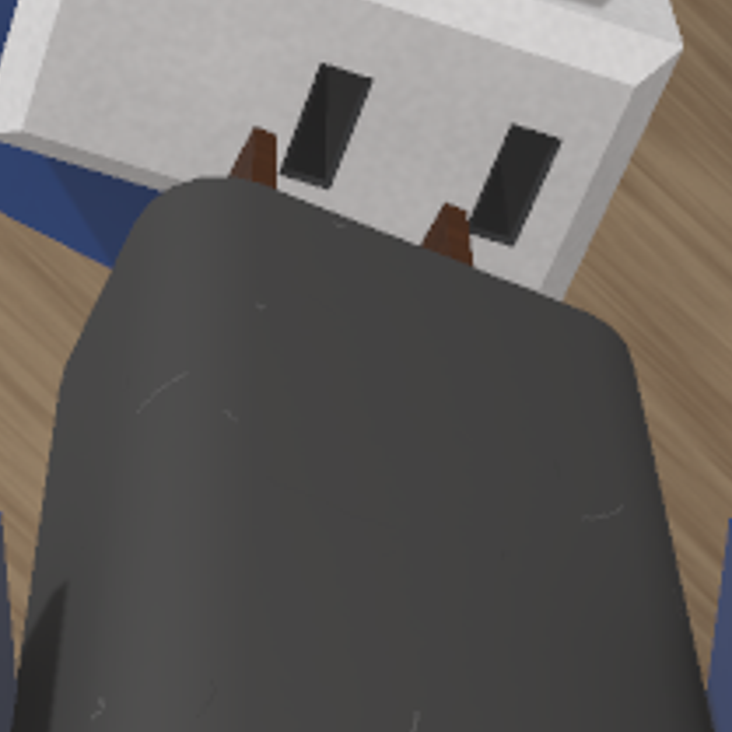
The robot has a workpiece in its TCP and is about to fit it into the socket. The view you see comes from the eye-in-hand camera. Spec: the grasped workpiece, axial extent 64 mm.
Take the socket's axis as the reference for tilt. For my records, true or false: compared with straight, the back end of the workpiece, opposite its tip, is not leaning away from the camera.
False

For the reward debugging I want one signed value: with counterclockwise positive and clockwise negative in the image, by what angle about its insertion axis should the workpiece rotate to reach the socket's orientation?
6°

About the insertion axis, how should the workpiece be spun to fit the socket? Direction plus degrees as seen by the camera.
CCW 6°

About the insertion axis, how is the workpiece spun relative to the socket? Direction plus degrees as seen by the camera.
CW 6°

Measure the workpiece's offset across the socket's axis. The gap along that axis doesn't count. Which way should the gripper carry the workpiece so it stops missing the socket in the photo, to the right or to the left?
It should carry it to the right.

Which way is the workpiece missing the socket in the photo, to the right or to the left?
It's missing it to the left.
